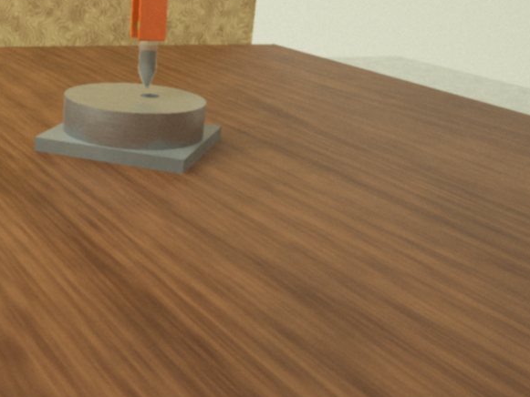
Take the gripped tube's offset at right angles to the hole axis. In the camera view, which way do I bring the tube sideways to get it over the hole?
To the right
